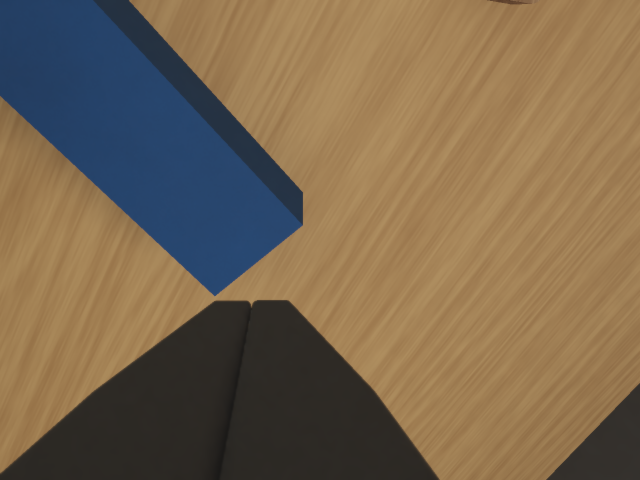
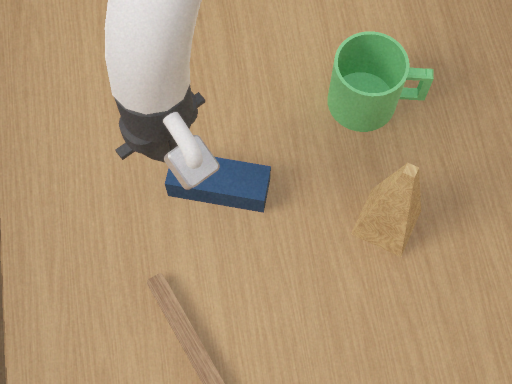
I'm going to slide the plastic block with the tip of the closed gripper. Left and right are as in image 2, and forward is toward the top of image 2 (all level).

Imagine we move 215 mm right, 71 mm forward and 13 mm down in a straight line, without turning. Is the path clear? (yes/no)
yes
